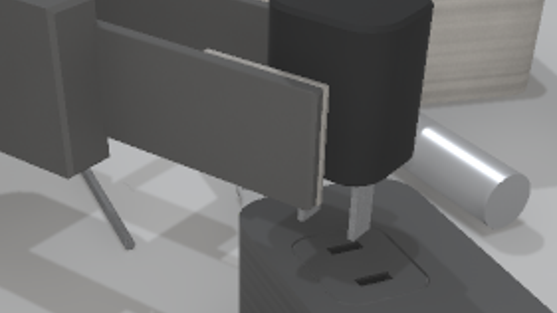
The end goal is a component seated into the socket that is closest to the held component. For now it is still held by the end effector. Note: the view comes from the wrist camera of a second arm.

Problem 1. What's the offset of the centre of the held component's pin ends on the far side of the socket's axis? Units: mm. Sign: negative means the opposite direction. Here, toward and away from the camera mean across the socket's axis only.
12
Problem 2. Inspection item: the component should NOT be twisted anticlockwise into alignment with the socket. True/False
True
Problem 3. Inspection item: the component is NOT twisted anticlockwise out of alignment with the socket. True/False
False
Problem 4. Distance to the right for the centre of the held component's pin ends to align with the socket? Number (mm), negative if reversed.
6
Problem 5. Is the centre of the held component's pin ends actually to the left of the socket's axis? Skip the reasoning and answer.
yes
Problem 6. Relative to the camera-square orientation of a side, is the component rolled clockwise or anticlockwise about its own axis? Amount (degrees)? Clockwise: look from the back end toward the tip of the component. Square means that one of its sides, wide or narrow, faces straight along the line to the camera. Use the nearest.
clockwise, 31°
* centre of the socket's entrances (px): (359, 263)
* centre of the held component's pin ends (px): (333, 225)
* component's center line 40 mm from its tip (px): (348, 36)
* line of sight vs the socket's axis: 58°
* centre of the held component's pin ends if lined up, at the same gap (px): (359, 256)
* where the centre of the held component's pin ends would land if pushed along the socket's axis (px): (332, 231)
